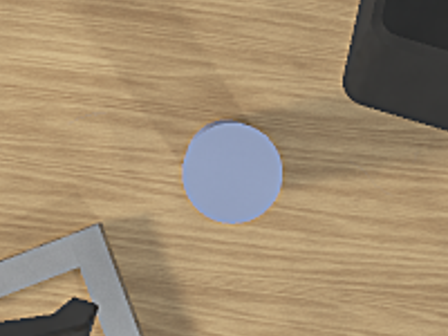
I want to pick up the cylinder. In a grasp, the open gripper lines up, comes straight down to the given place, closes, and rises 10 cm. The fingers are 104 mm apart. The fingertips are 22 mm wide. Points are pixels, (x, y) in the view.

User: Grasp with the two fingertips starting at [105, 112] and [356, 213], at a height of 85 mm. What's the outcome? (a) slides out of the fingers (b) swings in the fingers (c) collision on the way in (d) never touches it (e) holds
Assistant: e
